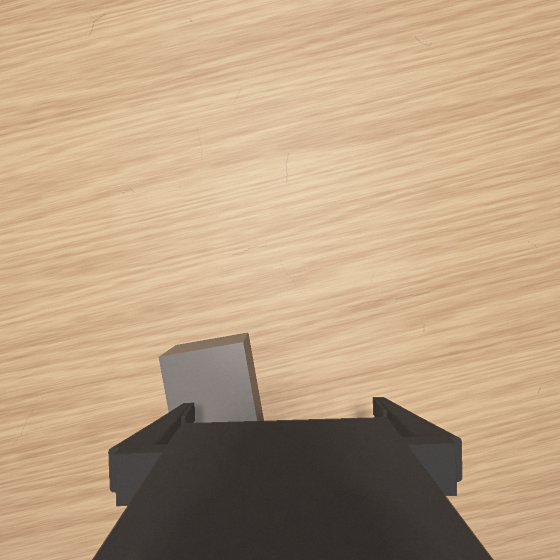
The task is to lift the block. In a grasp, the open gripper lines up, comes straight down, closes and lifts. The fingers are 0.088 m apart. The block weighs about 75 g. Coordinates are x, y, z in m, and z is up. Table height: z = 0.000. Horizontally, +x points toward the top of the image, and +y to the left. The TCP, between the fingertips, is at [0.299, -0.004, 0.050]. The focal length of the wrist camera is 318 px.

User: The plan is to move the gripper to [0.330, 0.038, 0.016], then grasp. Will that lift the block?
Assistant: No.

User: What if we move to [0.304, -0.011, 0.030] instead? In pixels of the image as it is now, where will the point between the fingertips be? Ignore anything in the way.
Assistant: [295, 385]

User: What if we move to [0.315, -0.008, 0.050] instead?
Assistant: [292, 377]

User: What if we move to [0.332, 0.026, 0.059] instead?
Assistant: [219, 346]

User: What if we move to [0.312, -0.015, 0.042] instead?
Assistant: [306, 378]

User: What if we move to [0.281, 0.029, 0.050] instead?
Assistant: [218, 444]
